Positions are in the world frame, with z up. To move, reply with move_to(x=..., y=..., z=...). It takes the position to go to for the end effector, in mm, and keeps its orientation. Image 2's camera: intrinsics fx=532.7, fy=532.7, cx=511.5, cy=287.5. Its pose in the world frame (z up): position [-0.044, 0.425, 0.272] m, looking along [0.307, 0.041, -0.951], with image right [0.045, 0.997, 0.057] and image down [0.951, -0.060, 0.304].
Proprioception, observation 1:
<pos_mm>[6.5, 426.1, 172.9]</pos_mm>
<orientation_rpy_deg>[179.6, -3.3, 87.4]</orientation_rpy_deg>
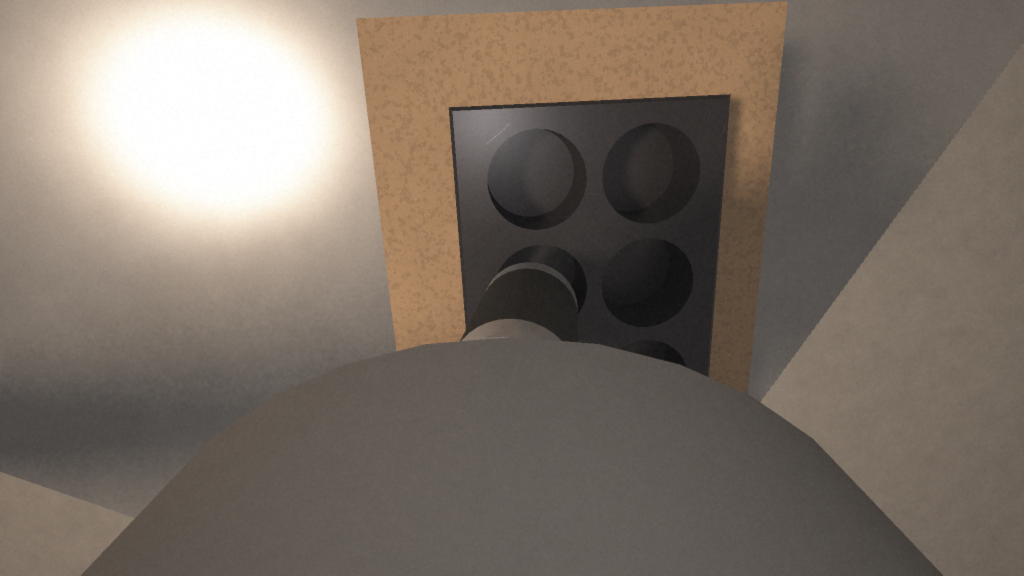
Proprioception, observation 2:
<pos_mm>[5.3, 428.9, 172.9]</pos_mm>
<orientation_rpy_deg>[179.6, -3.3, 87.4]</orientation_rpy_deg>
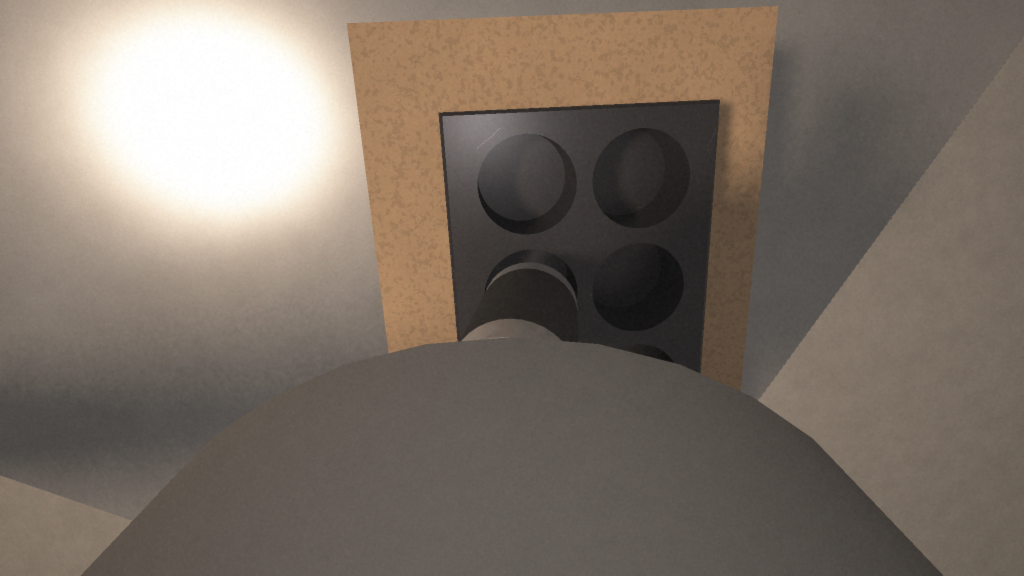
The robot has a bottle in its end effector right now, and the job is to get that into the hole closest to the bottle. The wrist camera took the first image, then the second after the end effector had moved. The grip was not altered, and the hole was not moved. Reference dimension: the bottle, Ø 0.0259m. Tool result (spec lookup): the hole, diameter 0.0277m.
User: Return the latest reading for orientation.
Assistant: [179.6, -3.3, 87.4]

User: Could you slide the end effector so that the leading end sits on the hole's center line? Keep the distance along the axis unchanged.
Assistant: move_to(x=5.4, y=429.9, z=172.9)
